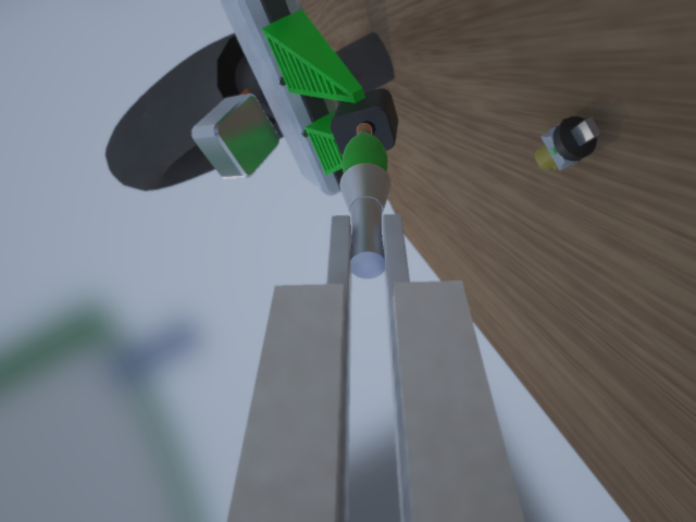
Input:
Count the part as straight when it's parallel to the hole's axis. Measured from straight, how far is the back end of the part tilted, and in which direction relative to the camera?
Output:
2°, toward the camera
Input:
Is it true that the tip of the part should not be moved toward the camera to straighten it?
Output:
No
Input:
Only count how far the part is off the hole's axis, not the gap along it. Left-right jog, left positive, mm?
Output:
-1.4 mm
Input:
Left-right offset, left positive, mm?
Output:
1.4 mm
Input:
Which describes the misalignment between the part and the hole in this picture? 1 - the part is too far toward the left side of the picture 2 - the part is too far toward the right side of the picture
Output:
1
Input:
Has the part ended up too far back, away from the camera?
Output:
No
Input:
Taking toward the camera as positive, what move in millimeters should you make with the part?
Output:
-4.6 mm
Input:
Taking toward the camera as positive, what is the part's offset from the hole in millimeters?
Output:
4.6 mm
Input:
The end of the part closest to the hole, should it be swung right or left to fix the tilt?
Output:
It should be swung right.
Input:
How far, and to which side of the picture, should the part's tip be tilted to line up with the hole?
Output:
7° to the right
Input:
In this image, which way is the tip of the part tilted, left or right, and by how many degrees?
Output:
Left, 7 degrees
